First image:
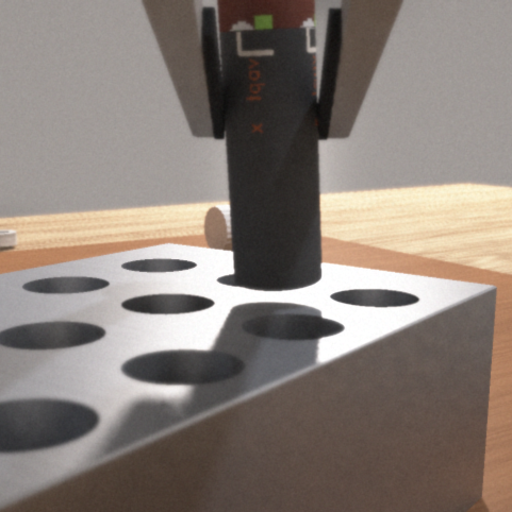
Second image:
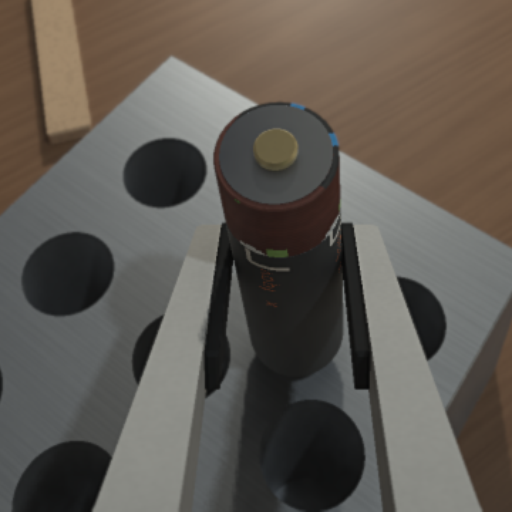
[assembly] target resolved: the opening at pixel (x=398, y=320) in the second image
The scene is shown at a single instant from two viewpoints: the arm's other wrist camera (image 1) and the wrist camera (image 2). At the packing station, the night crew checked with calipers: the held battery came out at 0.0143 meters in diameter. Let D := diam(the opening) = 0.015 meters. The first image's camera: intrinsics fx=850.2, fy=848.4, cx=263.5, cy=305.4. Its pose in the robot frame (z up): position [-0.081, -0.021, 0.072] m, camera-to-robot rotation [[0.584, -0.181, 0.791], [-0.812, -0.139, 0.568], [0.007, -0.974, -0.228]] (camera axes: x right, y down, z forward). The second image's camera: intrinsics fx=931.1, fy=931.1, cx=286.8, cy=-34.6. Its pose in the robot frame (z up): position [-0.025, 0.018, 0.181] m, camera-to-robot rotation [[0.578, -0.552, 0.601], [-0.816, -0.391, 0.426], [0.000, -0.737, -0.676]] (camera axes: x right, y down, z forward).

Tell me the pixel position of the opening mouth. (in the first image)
[374, 297]
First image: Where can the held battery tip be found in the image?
[278, 280]
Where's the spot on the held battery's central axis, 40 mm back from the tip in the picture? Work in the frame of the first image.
[266, 20]
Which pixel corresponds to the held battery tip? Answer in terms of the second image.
[296, 329]
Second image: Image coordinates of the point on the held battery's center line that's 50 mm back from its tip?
[276, 152]
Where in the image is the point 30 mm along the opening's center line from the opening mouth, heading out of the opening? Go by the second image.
[416, 213]
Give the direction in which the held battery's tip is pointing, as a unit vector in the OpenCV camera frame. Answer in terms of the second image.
[0.05, 0.68, 0.73]
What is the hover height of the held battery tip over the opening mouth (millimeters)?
3.3 mm
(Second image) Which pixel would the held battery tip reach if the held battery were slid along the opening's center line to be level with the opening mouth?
[296, 339]
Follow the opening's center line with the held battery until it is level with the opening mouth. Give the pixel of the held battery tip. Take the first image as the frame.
[278, 300]
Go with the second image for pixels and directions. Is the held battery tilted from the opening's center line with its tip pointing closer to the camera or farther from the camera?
Farther
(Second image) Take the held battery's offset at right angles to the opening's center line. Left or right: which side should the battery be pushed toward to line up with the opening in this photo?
right
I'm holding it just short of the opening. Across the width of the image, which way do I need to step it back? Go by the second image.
To the right.
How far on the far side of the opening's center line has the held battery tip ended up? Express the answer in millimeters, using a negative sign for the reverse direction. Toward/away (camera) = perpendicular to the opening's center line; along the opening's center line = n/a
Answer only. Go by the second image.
-5.2
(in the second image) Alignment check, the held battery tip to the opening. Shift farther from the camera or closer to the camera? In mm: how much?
Farther, 5.2 mm
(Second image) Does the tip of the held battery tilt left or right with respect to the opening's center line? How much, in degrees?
Right, 2°
